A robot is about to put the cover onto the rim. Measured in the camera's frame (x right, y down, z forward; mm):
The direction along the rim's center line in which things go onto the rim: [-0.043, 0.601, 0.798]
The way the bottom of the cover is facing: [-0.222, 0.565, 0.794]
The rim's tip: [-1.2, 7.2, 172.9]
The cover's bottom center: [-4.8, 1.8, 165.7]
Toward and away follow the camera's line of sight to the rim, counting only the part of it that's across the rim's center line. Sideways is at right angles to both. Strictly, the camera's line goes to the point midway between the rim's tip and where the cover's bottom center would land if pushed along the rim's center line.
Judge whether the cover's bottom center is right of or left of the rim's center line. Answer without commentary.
Left
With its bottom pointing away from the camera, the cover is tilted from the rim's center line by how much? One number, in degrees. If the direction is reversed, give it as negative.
1
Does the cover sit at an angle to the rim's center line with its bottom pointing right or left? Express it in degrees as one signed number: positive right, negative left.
-10
